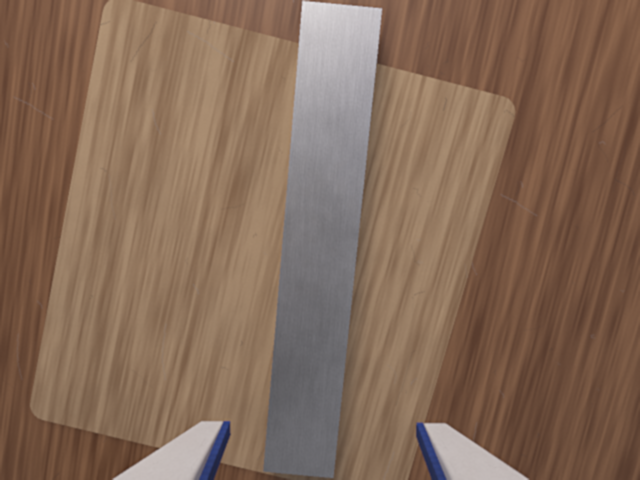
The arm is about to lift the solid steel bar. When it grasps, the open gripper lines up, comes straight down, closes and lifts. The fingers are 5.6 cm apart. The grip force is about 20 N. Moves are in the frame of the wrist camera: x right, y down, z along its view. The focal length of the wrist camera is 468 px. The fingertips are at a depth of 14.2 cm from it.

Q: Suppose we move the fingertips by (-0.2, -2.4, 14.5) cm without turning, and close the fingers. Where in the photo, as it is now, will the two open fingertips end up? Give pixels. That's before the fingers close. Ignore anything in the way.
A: (272, 293) and (364, 293)

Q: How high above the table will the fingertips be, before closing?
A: 0.9 cm

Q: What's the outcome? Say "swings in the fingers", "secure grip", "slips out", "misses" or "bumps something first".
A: swings in the fingers

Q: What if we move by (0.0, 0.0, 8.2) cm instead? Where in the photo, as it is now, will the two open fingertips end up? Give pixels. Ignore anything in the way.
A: (263, 358) and (380, 359)
